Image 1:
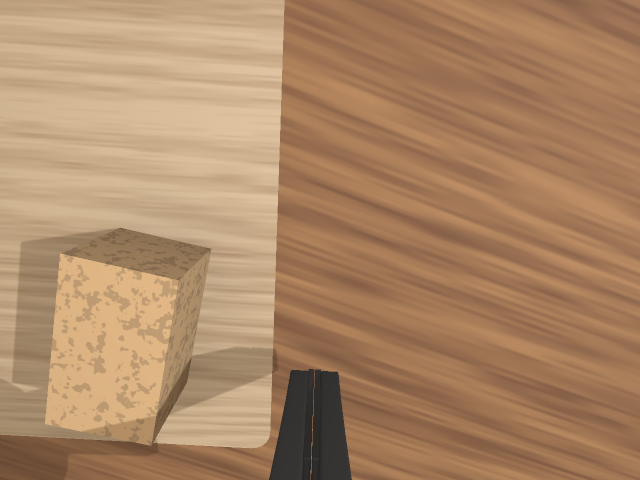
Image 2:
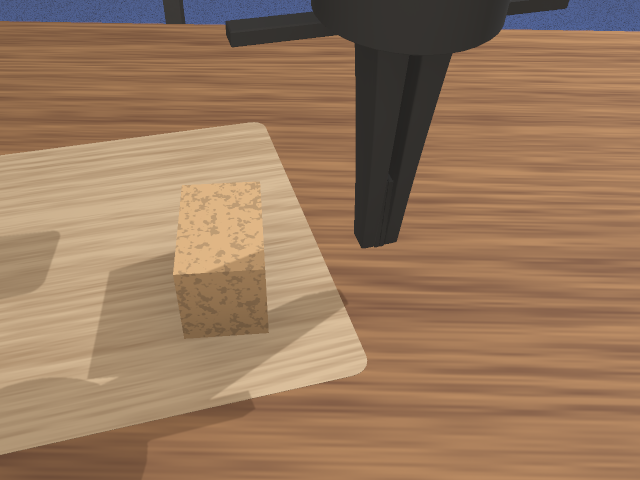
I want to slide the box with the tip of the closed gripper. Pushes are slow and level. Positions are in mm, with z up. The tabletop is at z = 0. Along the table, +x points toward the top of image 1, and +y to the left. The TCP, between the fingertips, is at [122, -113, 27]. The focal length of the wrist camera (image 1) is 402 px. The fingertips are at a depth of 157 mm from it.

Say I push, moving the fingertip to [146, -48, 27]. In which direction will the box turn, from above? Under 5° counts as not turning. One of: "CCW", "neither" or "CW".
CCW

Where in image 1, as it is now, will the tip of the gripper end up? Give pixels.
[140, 323]
